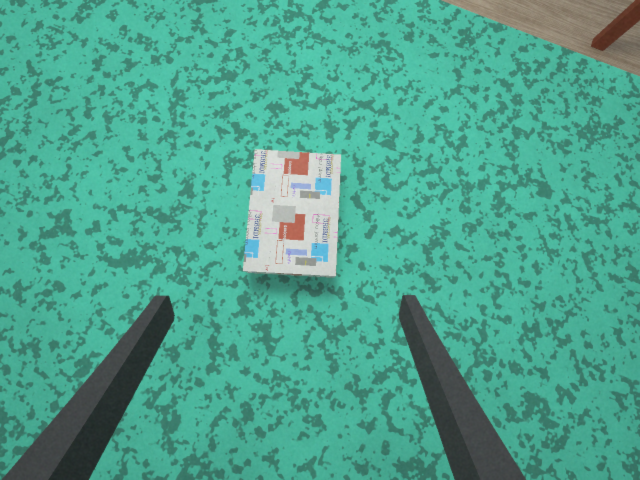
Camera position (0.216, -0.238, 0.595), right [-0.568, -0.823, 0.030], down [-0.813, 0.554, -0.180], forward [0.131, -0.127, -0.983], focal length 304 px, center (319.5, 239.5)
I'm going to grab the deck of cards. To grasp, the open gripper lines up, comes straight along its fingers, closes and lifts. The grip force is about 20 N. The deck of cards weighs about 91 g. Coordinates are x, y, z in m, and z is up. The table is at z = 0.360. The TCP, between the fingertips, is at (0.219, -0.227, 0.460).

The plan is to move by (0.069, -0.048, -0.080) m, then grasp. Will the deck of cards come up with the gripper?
Yes
